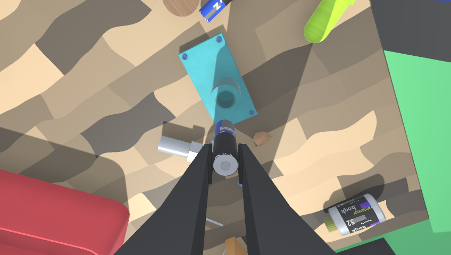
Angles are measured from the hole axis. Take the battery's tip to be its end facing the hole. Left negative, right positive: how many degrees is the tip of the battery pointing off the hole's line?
-2°
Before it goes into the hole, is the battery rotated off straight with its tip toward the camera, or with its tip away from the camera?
It's rotated with its tip away from the camera.
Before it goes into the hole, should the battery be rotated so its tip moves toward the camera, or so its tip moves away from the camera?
It should be rotated so its tip moves toward the camera.
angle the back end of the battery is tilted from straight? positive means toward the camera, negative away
+2°
